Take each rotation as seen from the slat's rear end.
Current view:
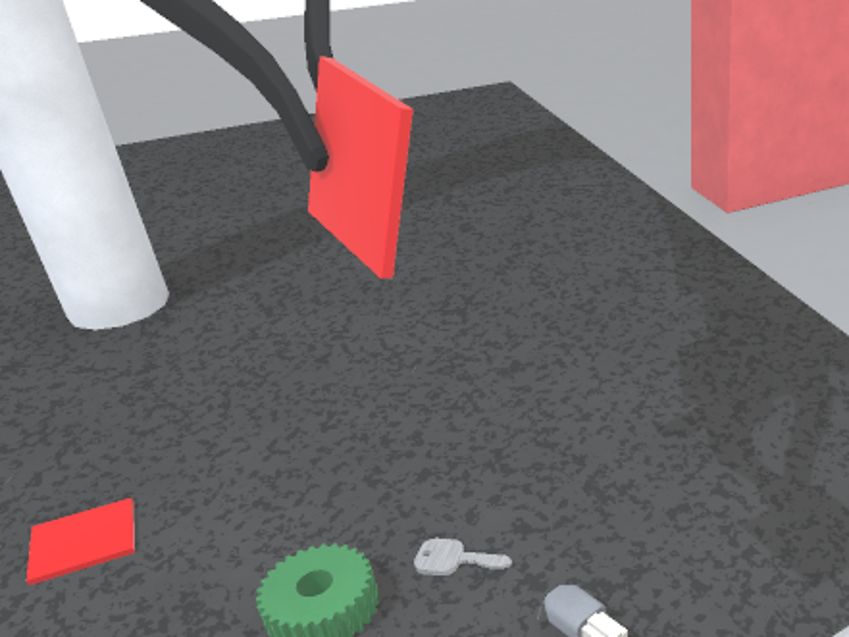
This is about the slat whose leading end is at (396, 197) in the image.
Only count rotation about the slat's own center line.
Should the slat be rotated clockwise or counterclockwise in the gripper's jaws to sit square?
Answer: clockwise
